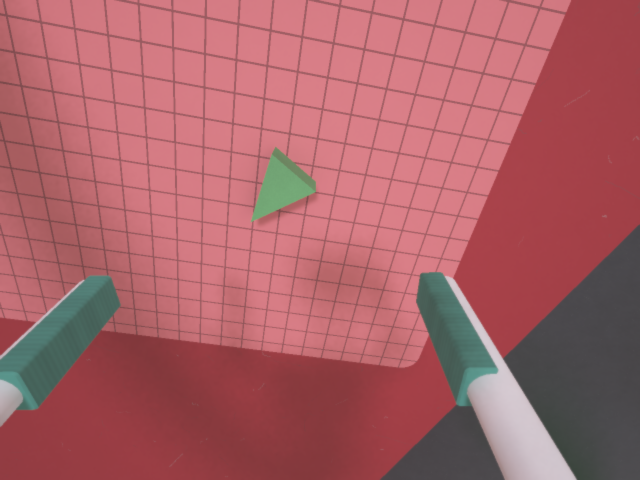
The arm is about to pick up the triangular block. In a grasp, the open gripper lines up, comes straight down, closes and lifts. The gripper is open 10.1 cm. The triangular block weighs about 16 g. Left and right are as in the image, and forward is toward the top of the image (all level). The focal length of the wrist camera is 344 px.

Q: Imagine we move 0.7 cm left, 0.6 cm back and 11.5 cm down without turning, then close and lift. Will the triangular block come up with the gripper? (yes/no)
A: no

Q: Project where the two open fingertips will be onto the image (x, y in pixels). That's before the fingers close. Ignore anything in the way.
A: (202, 191) and (360, 189)

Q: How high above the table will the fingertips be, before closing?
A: 2.3 cm
